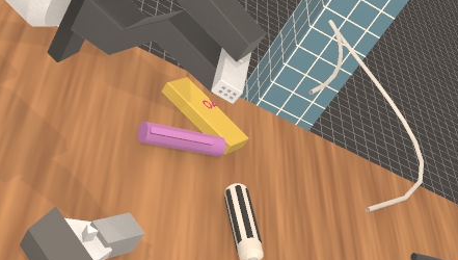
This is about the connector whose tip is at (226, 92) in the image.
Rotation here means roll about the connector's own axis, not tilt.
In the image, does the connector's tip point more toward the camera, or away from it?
Toward
